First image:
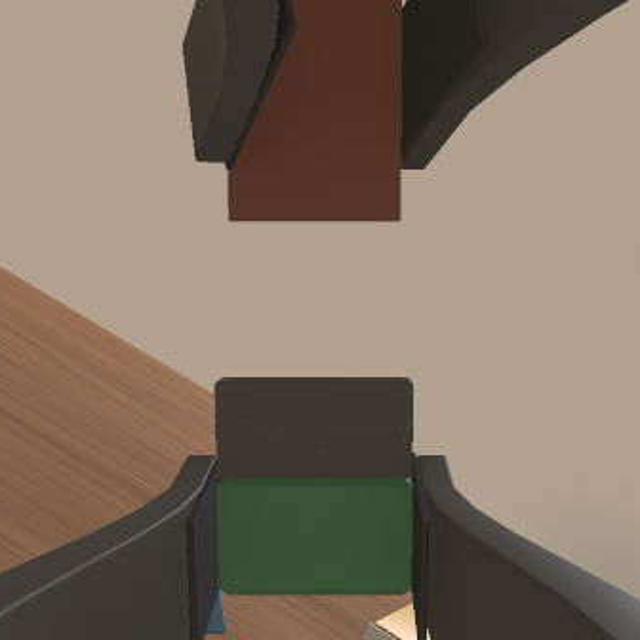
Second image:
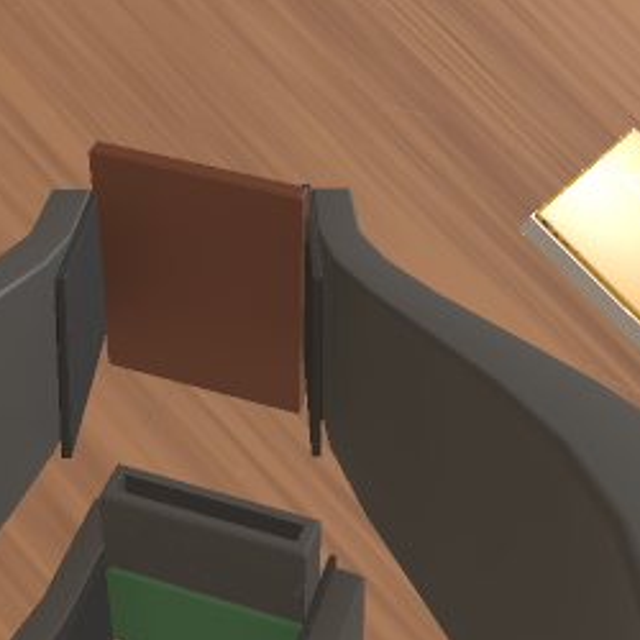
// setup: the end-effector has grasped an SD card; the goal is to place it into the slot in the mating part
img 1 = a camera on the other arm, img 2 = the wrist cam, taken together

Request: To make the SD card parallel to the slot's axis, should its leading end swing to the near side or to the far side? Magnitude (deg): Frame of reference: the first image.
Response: 0.3° to the near side
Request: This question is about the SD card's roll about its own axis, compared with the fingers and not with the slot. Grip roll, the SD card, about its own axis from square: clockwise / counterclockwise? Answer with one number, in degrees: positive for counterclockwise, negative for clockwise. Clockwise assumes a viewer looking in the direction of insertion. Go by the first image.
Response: -20.5
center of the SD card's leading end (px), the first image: (314, 221)
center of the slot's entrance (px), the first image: (314, 379)
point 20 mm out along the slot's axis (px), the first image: (313, 237)
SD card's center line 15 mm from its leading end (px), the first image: (314, 110)
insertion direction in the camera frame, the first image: [0.00, 0.99, 0.17]
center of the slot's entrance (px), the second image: (209, 507)
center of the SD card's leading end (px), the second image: (205, 383)
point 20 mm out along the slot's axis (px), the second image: (204, 396)
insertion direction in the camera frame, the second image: [-0.01, 0.80, 0.60]
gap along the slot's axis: 22 mm
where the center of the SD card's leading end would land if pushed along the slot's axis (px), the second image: (210, 507)
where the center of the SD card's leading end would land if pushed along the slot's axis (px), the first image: (316, 379)
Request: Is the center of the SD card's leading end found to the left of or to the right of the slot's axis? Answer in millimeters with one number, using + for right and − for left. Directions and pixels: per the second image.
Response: 0
